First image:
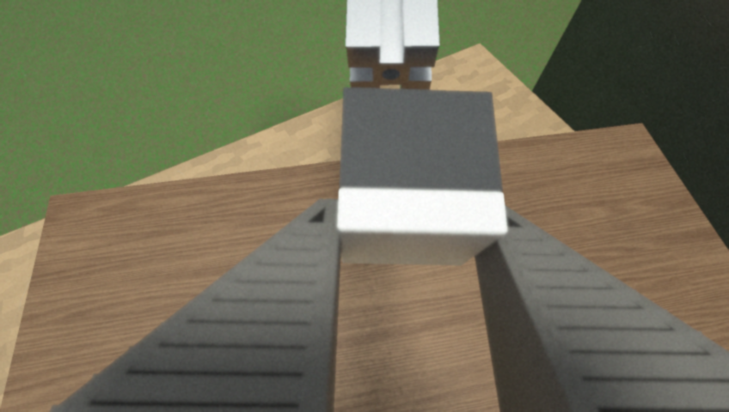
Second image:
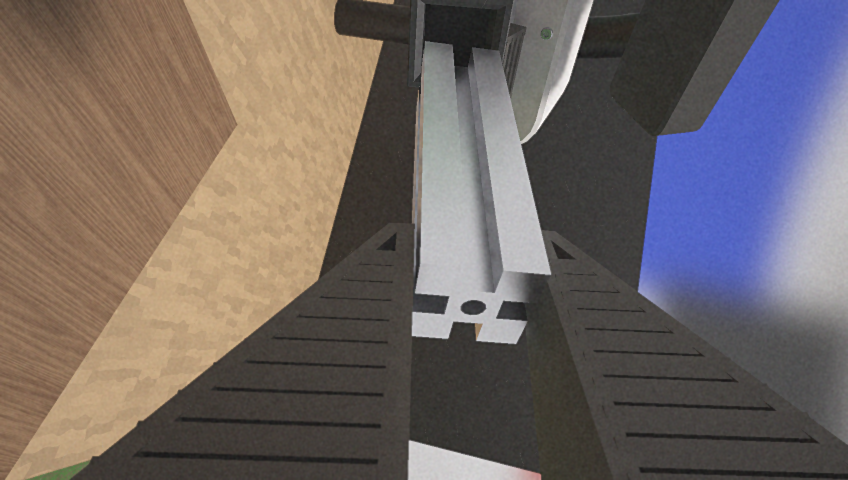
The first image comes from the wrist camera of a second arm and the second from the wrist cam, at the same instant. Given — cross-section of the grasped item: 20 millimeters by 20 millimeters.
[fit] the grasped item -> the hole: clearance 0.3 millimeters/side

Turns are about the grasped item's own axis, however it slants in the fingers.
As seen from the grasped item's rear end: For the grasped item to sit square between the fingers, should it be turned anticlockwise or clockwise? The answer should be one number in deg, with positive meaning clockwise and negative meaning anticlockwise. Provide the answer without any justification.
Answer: -4
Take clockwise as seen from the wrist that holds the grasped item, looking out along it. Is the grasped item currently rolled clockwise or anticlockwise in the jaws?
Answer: Clockwise
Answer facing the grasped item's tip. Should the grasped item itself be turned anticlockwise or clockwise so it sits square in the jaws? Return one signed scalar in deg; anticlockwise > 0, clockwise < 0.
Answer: -4
